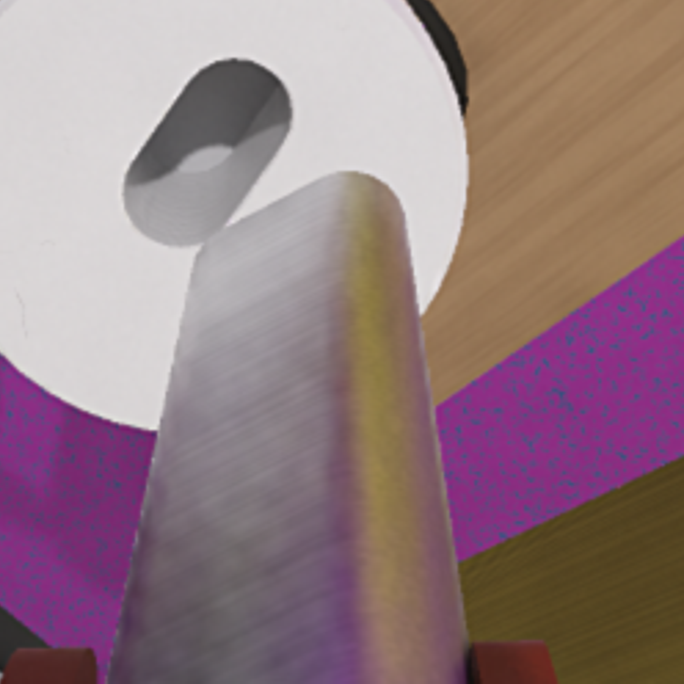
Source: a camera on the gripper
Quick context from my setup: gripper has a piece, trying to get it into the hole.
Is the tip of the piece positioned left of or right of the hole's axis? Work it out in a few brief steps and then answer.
Leading end at (298, 250), hole at (207, 154)
Gap along the axis ≈ 23.8 mm
Pushed straight in, it lands at (291, 173)
Its miss has a component of 83.9 px right
Scale that way ≈ 7.92 px/mm
Offset = 83.9 / 7.92 = 10.6 mm
=> Right

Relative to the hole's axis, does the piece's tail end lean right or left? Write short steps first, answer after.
Leading end at (298, 250)
50 mm back along its center line: (283, 648)
If it were straight, that would be at (329, 574)
The difference has a component of 45.0 px left
At about 15.63 px/mm, that's 45.0 / 15.63 = 2.9 mm
Its tail end leans asin(2.9 / 50) = 3° that way, so its leading end points right
=> Left

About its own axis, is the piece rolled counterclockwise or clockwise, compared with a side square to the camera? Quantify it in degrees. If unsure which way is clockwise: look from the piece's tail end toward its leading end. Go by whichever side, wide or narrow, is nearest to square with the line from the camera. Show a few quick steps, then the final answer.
Across its leading end, its midline runs from (201, 301) to (397, 198)
Square to the camera, that would run from (185, 246) to (411, 254)
So it's rolled about 32° counterclockwise
=> Counterclockwise, 32°

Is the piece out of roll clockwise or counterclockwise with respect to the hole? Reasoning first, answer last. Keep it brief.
Across its leading end, its midline runs from (201, 301) to (397, 198)
Matched to the hole, that would run from (234, 333) to (364, 164)
So it's rolled about 25° clockwise
=> Clockwise

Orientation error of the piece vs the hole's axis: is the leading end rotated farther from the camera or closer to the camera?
Closer

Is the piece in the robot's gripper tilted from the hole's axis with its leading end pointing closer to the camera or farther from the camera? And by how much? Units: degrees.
Closer, 6°

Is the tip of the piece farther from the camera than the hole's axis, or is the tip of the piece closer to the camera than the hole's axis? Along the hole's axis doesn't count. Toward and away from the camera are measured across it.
Farther

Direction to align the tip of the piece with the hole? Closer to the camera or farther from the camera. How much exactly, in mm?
Closer, 2.6 mm
